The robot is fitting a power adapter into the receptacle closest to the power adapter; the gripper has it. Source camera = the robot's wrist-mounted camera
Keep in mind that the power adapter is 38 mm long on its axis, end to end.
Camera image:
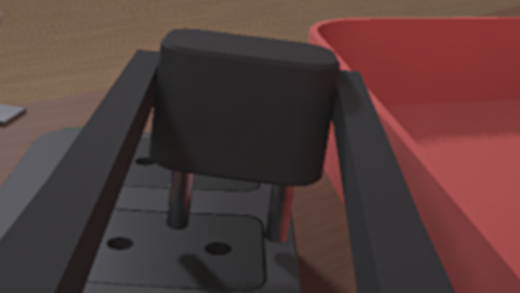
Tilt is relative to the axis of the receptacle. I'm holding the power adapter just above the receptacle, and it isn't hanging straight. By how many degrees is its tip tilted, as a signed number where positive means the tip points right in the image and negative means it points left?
-5°
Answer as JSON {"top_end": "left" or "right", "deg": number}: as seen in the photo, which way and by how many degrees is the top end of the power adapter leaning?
{"top_end": "right", "deg": 5}
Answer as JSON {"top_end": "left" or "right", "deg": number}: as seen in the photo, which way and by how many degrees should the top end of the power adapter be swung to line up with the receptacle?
{"top_end": "left", "deg": 5}
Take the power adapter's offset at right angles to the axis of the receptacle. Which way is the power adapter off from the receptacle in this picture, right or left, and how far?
Right, 10.9 mm
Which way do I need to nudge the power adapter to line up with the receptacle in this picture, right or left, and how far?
Left, 10.9 mm
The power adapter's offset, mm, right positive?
10.9 mm
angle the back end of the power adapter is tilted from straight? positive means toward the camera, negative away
-3°
